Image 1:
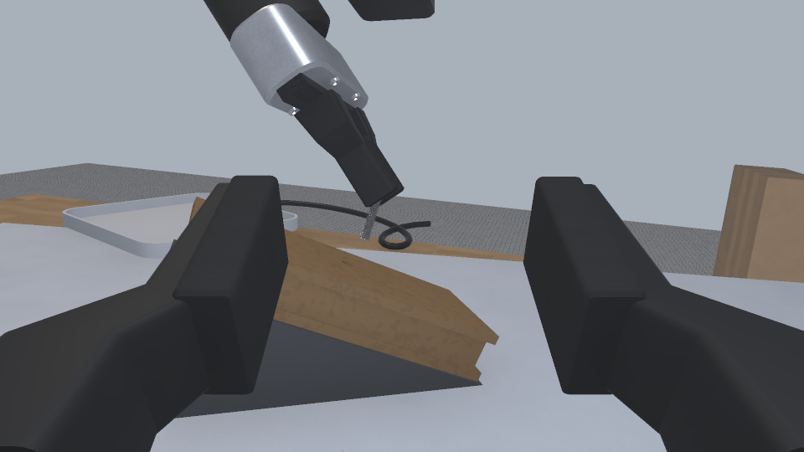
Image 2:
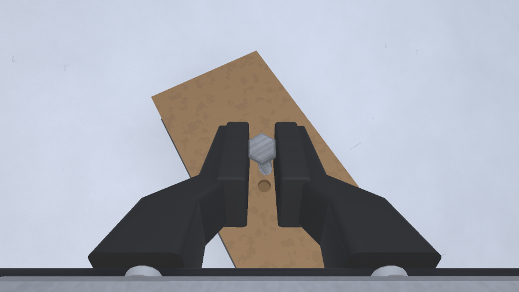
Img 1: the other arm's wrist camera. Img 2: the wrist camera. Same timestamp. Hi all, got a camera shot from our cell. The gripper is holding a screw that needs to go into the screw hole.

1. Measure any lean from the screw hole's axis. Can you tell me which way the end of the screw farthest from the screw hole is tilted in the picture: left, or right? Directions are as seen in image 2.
Left
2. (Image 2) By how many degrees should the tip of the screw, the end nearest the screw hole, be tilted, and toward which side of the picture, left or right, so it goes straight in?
3° to the left
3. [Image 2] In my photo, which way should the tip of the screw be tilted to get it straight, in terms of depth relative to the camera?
Toward the camera
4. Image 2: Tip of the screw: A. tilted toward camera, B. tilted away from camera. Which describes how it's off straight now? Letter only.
B
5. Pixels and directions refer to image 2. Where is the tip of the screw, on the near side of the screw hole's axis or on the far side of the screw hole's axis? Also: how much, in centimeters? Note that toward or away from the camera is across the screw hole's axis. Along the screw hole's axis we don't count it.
Far side, 0.27 cm
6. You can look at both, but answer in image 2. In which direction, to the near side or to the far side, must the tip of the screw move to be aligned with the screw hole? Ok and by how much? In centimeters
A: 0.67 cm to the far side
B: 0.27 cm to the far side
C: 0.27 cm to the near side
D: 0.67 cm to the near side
C
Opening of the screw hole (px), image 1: (347, 263)
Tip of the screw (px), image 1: (364, 239)
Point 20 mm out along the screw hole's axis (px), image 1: (364, 224)
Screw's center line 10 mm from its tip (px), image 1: (370, 218)
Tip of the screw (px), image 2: (265, 169)
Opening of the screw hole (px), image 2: (264, 185)
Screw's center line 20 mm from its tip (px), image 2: (263, 156)
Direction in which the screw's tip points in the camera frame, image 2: [0.06, 0.29, 0.96]
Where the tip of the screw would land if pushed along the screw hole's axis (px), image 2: (264, 179)
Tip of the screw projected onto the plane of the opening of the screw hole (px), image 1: (352, 266)
